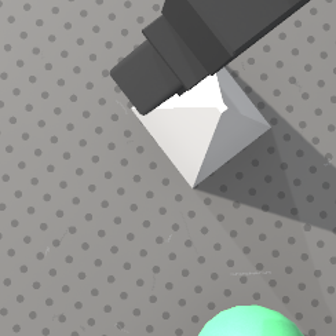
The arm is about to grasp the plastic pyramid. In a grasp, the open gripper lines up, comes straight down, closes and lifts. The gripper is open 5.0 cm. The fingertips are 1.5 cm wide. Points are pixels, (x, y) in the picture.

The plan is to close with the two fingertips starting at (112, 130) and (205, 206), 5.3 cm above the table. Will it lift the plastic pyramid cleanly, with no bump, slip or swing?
No
